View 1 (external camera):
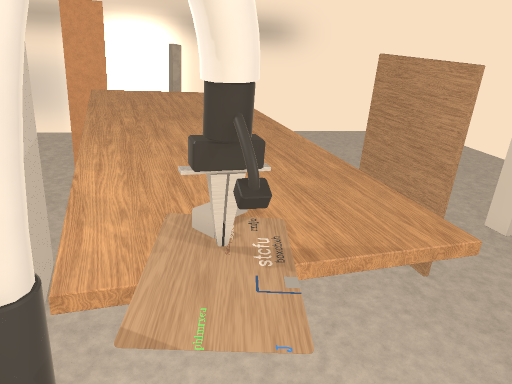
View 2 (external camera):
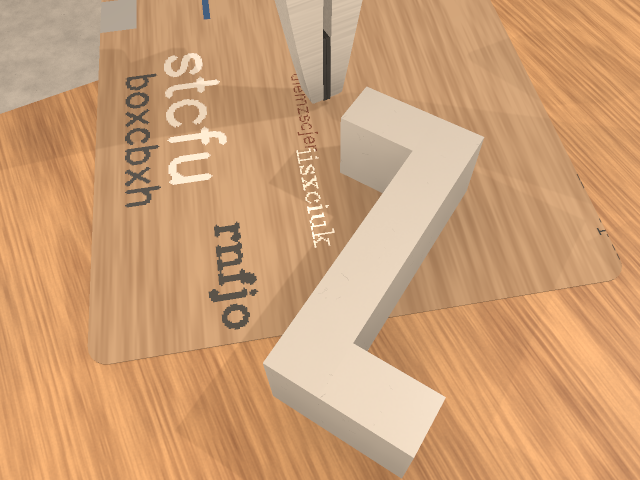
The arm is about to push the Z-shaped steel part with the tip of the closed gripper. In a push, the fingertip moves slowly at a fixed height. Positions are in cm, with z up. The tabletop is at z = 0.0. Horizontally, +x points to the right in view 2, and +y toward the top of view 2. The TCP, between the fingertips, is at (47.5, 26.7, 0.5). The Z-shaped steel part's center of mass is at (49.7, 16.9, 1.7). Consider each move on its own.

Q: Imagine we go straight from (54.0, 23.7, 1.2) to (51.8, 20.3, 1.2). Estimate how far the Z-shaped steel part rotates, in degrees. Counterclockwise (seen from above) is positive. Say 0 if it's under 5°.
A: 0

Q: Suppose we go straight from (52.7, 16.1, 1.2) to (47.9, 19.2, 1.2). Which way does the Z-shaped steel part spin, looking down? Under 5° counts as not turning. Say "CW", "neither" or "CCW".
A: CCW

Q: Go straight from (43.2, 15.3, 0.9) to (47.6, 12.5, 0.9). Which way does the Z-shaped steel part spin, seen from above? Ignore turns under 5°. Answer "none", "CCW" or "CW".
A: CCW

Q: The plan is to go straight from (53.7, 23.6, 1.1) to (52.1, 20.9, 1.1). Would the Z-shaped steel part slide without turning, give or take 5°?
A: Yes

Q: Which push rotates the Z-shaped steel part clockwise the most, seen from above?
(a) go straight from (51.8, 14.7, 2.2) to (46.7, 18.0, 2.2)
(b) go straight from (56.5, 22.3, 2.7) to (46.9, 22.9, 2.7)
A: (a)

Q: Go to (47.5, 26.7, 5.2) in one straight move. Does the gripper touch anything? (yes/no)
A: no
